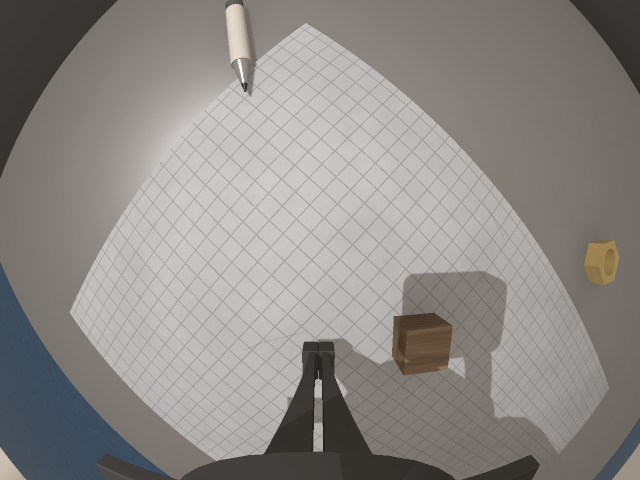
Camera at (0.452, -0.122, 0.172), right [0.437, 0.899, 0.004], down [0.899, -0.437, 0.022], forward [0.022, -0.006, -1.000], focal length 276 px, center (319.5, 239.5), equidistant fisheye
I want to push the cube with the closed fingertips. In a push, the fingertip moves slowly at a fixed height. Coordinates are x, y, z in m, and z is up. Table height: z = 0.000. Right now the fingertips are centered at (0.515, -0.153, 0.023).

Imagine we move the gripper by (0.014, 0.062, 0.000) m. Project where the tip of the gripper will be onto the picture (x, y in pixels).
(423, 327)

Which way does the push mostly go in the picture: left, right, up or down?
right

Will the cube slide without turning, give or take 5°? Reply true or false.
false
